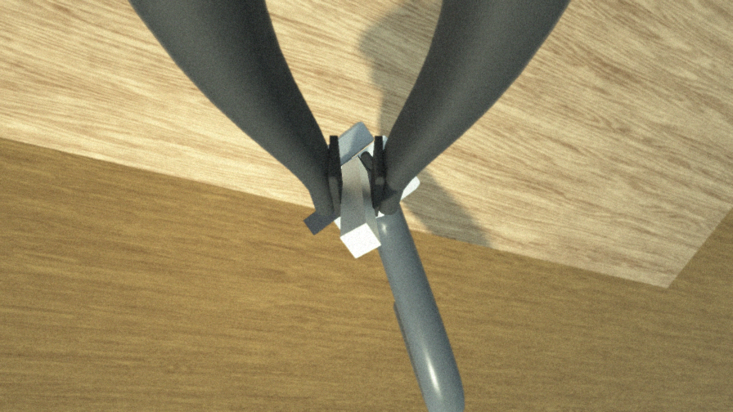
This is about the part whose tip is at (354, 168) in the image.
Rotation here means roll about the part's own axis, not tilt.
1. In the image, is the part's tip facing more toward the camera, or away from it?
Away
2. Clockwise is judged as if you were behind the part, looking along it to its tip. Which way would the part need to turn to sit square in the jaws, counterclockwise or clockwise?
Clockwise
